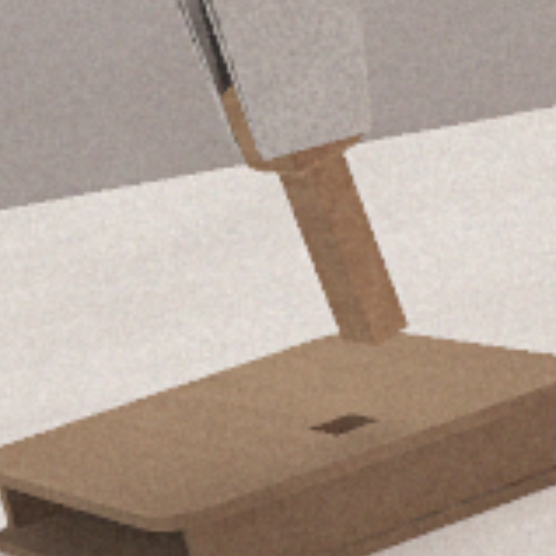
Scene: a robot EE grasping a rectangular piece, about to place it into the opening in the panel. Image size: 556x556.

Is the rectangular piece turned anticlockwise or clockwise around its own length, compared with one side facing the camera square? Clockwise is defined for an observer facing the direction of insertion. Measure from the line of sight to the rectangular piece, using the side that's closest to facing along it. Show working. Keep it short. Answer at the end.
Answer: Across its tip, its midline runs from (359, 342) to (391, 323)
Square to the camera, that would run from (355, 340) to (395, 325)
So it's rolled about 30° anticlockwise
So: Anticlockwise

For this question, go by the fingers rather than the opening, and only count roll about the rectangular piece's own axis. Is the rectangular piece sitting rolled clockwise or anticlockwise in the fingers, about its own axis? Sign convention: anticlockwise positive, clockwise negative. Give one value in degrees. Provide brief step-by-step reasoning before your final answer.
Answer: Across its tip, its midline runs from (359, 342) to (391, 323)
Square in the fingers, that would run from (356, 341) to (394, 324)
So it's rolled about 21° anticlockwise
So: +21

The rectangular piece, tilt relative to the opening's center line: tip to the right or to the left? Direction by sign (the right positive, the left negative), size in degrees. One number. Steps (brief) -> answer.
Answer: Tip at (375, 332)
20 mm back along its center line: (318, 183)
If it were straight, that would be at (334, 171)
The difference has a component of 18.5 px to the left
At about 8.46 px/mm, that's 18.5 / 8.46 = 2.2 mm
Its tail end leans asin(2.2 / 20) = 6° that way, so its tip points to the right
So: +6

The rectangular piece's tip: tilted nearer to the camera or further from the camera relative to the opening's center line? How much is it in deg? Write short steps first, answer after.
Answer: If it were straight, the rectangular piece would be seen about 79° from end-on
It's seen about 70° from end-on
Its tail end leans 79 - 70 = 9° nearer to the camera, so its tip points further from the camera
So: Further, 9°
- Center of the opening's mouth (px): (343, 424)
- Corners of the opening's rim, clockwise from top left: (307, 429), (350, 413), (380, 419), (337, 435)
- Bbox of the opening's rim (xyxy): [307, 413, 380, 435]
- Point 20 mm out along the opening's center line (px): (303, 267)
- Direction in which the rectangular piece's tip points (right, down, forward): [0.31, 0.84, 0.44]
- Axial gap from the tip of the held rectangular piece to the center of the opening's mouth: 11.0 mm
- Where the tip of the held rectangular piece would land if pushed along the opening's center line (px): (397, 419)
